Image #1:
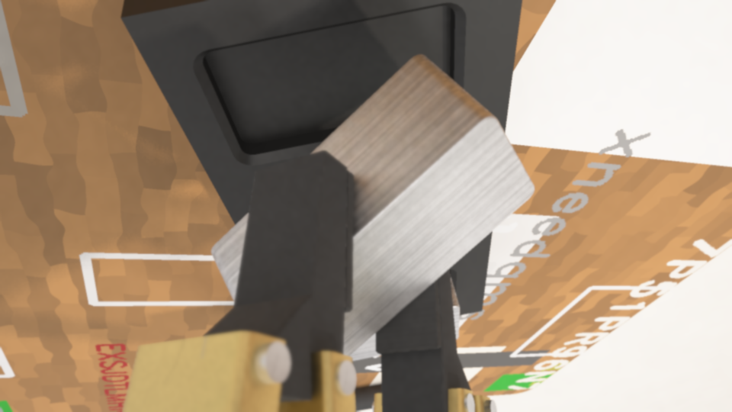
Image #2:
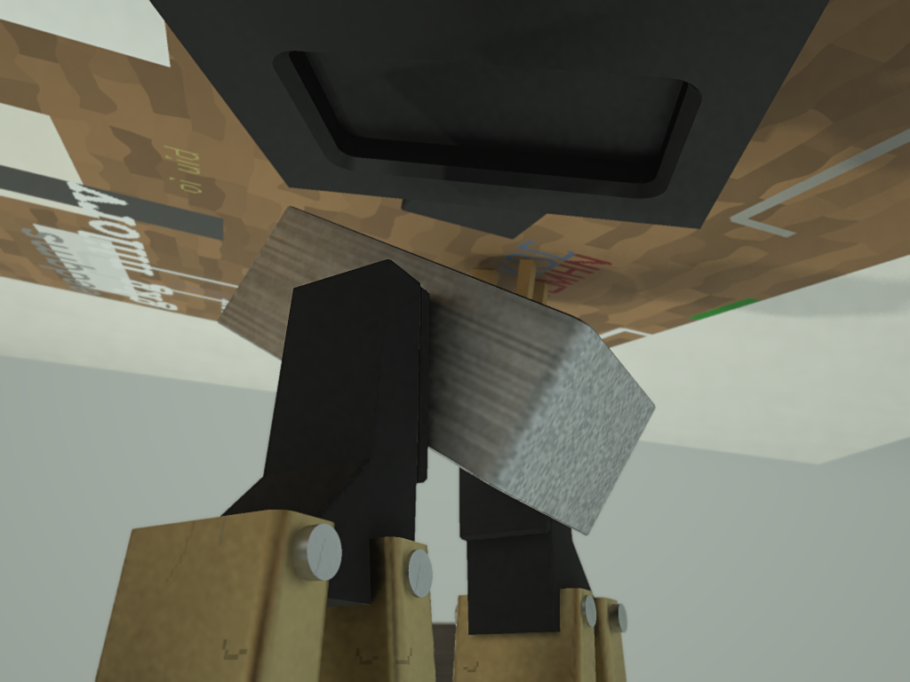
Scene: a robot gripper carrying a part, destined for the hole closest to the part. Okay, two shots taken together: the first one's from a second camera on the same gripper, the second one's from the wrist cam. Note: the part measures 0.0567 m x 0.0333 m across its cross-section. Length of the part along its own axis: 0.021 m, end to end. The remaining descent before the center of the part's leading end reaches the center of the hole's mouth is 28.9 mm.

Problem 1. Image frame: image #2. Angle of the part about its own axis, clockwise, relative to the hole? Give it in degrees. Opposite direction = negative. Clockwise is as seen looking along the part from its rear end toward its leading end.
-24
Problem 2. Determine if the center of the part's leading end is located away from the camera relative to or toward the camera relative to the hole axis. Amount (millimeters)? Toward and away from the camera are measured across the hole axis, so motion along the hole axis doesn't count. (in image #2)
toward, 1.3 mm
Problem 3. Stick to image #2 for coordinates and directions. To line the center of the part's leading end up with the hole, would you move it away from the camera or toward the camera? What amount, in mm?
away, 1.3 mm
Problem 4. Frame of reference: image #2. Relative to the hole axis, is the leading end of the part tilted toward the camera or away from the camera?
toward
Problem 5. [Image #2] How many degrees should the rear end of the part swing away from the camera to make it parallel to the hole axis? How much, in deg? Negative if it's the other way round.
-5
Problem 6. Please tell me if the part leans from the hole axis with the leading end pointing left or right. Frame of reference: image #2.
right
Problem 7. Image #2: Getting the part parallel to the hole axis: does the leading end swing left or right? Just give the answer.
left
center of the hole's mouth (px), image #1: x=340, y=93
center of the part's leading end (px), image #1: x=352, y=188
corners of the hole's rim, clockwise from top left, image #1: x=197, y=59, x=457, y=8, x=455, y=120, x=244, y=162
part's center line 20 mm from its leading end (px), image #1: x=401, y=253
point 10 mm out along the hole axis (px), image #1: x=345, y=121
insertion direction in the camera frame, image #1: [-0.16, -0.79, 0.60]
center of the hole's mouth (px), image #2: x=485, y=133
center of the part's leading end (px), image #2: x=465, y=303
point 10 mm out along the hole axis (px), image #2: x=476, y=190
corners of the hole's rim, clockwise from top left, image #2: x=280, y=57, x=691, y=88, x=652, y=195, x=340, y=165
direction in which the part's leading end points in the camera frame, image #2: [0.50, -0.86, 0.12]
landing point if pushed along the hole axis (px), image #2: x=492, y=130
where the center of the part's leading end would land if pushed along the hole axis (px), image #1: x=335, y=98
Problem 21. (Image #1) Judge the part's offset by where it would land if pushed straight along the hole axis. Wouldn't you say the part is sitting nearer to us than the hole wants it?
No
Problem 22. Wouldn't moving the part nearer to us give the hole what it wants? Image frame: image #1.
Yes
